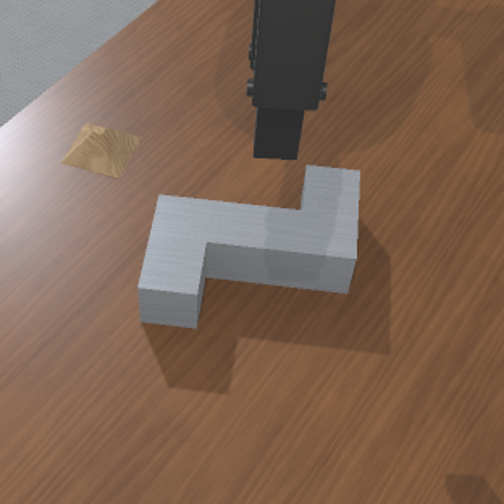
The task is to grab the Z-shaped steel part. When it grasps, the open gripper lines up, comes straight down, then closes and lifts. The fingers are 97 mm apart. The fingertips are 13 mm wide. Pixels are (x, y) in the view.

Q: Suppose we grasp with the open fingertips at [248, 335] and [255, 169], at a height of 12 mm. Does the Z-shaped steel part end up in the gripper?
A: Yes.
